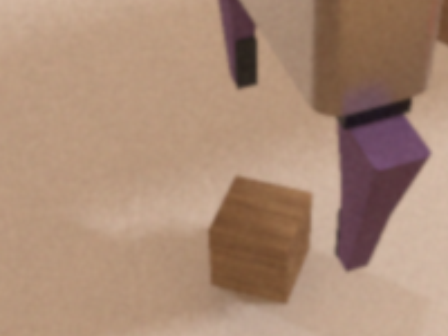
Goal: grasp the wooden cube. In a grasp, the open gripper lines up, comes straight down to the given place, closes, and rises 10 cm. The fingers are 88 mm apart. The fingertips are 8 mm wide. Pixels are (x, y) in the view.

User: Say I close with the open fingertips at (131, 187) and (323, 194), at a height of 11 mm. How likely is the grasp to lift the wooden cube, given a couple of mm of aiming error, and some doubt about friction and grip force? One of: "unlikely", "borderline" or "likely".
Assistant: unlikely
